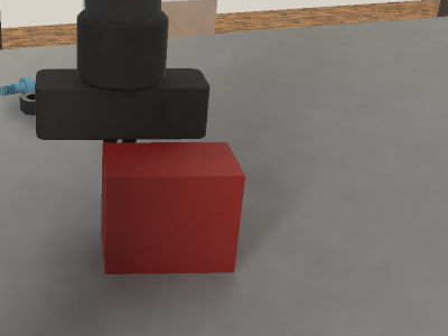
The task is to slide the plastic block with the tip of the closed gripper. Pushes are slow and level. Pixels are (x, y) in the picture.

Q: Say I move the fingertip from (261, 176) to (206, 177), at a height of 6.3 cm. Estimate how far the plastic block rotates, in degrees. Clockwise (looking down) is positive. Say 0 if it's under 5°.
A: 0
